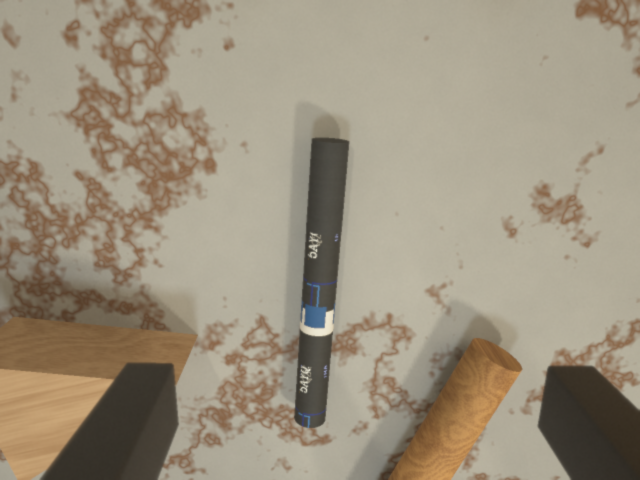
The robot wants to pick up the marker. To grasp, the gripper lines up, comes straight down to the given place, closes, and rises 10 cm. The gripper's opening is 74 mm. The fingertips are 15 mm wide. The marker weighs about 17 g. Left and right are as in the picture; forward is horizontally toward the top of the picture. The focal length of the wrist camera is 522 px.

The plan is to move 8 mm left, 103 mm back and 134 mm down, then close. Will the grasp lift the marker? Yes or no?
Yes

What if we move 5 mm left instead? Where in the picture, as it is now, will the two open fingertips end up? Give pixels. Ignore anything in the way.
(153, 395) and (519, 397)
